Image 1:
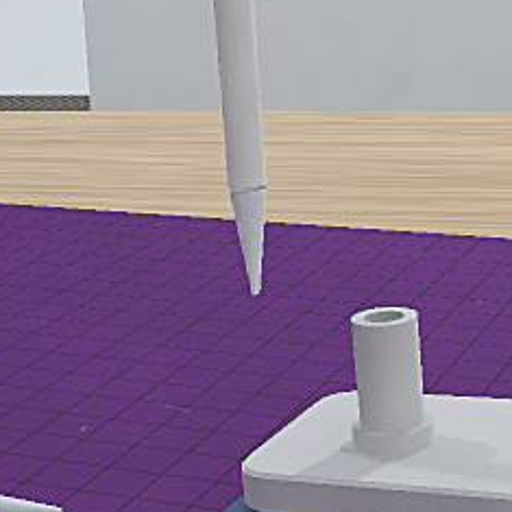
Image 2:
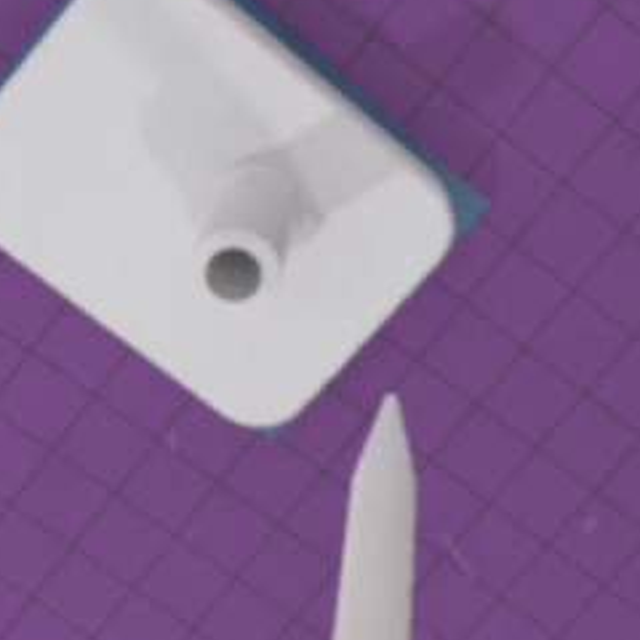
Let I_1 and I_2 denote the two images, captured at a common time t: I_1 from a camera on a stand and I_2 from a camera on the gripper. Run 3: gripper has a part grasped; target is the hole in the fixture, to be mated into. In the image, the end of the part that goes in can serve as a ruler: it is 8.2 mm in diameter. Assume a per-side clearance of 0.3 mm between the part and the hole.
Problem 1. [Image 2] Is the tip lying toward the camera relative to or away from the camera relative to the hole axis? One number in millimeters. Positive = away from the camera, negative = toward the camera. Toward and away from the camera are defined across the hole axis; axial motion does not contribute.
15.2
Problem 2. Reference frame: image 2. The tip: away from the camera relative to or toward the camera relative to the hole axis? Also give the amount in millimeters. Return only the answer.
Away, 15.2 mm
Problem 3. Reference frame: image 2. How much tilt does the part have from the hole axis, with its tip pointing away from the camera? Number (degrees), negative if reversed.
-4
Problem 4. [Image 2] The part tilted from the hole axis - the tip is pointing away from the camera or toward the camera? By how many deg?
Toward, 4 degrees
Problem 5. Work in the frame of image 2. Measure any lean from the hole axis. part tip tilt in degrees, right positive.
2
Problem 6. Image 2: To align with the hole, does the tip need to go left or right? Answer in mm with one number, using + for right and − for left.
-25.6
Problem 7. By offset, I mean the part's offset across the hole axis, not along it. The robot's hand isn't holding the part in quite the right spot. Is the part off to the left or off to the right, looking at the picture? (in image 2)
It's off to the right.
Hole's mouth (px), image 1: (384, 316)
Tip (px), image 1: (255, 294)
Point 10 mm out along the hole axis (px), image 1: (380, 271)
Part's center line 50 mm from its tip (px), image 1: (238, 63)
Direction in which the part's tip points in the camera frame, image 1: [0.07, 0.96, 0.26]
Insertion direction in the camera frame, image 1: [0.10, 0.94, 0.33]
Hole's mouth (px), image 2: (233, 275)
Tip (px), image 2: (391, 399)
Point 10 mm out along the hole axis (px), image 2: (226, 299)
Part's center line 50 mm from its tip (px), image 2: (374, 604)
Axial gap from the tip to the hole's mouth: 4.8 mm
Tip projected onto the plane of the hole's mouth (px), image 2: (390, 386)
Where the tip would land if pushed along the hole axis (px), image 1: (258, 314)
